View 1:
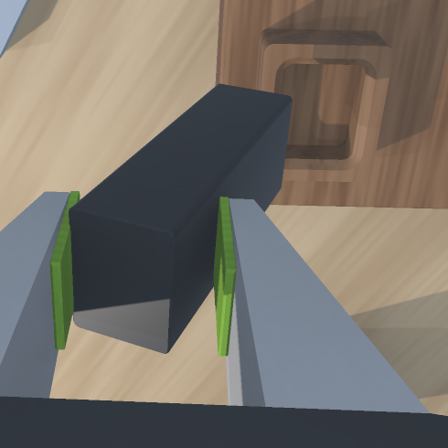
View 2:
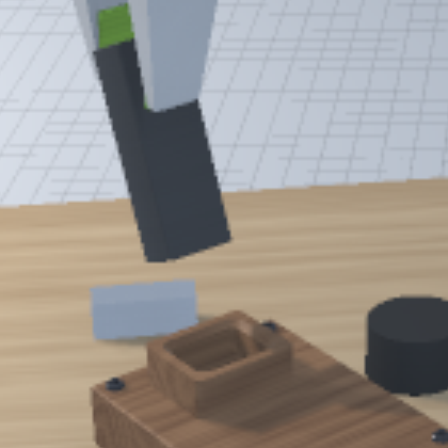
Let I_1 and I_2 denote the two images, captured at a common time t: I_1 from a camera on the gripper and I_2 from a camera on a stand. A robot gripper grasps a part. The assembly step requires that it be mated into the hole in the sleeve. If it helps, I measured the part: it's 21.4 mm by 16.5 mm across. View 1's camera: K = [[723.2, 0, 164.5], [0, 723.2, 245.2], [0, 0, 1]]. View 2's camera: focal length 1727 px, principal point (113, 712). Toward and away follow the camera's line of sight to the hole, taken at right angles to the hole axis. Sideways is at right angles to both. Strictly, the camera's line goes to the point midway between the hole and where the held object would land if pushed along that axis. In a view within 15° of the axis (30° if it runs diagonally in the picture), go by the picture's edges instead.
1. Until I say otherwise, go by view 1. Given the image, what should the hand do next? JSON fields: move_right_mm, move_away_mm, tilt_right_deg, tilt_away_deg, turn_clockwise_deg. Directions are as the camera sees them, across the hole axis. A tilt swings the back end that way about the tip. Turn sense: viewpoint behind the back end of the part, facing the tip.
{"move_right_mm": 16.3, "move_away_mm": 9.9, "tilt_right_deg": 21, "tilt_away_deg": 9, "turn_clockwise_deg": -1}
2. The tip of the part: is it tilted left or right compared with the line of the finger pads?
right
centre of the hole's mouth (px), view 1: (320, 116)
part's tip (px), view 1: (249, 137)
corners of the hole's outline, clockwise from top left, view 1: (285, 66), (368, 67), (353, 163), (275, 161)
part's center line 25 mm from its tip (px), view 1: (207, 185)
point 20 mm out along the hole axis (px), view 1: (335, 151)
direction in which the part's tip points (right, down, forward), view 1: [0.40, -0.47, 0.79]
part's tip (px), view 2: (189, 252)
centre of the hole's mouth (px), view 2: (219, 344)
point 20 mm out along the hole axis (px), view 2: (216, 281)
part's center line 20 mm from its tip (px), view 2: (172, 183)
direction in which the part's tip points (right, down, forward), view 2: [0.26, 0.91, 0.33]
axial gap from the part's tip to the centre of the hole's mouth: 21.3 mm
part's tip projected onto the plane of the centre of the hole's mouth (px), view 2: (192, 317)
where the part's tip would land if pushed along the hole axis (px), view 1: (242, 102)
